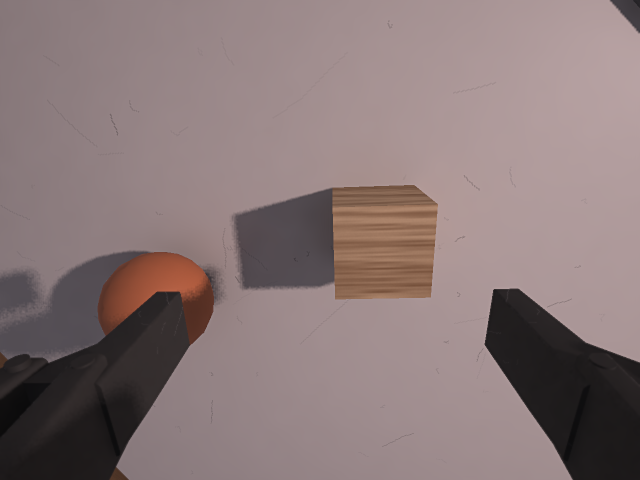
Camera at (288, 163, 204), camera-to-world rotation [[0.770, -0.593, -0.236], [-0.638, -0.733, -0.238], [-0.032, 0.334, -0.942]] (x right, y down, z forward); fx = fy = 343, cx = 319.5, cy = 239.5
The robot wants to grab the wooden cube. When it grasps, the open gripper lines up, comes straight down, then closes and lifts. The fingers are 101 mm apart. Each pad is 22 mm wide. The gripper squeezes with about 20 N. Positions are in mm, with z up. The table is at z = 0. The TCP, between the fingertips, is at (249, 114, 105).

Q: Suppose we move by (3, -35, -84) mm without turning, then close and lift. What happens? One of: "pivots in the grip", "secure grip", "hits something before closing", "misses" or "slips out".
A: secure grip

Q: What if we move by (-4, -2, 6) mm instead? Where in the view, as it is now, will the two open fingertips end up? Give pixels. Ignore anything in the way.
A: (175, 340) and (490, 340)

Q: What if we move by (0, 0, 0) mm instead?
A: (185, 319) and (488, 317)

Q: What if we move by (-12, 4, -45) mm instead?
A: (200, 275) and (418, 272)

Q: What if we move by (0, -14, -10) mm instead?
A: (223, 330) and (497, 329)

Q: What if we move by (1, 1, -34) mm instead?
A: (216, 272) and (455, 269)

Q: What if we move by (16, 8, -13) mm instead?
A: (214, 260) and (501, 257)
